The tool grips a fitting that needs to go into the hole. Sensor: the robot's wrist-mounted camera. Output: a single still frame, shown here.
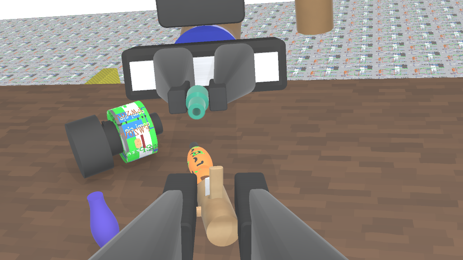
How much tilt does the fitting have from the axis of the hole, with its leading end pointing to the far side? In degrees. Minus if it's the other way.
6

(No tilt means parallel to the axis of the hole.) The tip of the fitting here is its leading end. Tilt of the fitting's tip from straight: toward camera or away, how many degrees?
Away, 6°
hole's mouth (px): (196, 111)

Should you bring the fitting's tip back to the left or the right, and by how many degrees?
The right, 8°

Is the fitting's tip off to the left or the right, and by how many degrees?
The left, 8°
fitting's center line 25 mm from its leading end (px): (202, 171)
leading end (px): (193, 145)
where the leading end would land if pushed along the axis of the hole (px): (196, 112)
